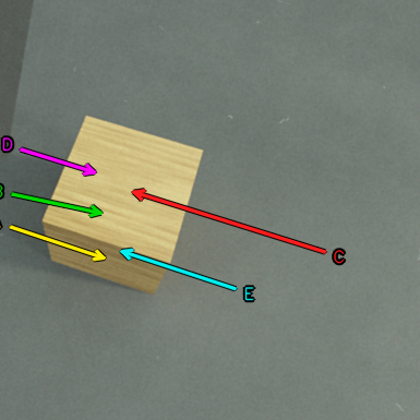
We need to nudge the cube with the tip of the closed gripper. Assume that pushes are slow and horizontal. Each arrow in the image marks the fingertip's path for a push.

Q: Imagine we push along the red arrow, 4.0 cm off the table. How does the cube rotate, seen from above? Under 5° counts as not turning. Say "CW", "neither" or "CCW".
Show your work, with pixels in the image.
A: The push goes from (324, 251) to (134, 192).
In the image, it goes mostly left.
The center of mass is at (121, 209). Projected to the push's height, it's at (124, 190).
The push's line passes through the center of mass.
Pushing left, through the center of mass, slides it with almost no turn.
Answer: neither
